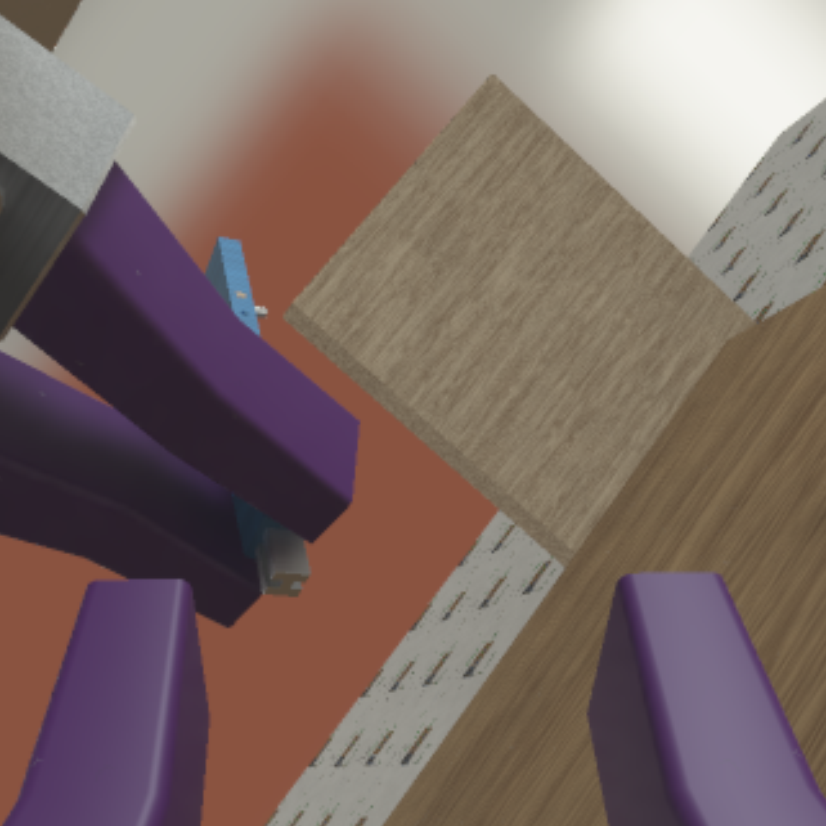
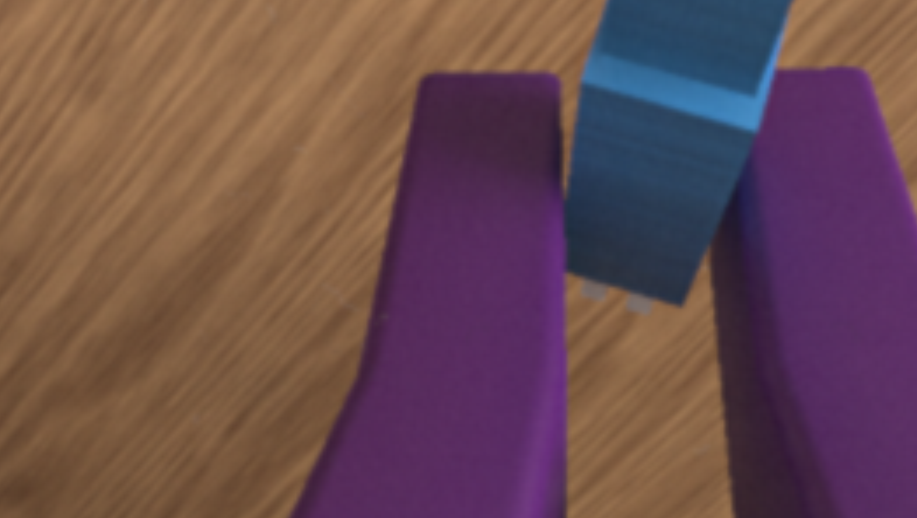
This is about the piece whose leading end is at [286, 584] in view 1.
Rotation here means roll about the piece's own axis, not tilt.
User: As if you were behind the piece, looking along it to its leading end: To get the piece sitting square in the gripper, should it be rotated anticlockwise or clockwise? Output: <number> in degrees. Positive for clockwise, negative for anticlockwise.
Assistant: -17
